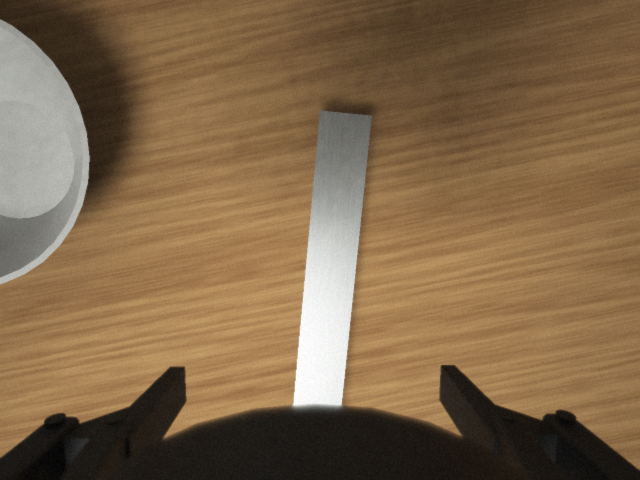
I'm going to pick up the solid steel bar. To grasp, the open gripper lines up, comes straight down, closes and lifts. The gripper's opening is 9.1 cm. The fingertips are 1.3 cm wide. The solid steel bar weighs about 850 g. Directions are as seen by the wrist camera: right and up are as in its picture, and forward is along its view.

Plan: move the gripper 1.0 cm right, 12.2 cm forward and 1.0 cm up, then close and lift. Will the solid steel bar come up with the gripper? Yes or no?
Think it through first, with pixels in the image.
Open fingertips: [265, 299] and [396, 299]
Their height above the table: 0.5 cm
Way in: clear.
The fingers overlap it by 0.8 cm from their tips.
Width at the pads: 3.4 cm
Once gripped, the pads press on it about 5° from head-on.
Weight: about 850 g
Center of mass: [326, 303], 0.2 cm horizontally from the middle of where it's gripped
The pads can hold that.
Answer: Yes
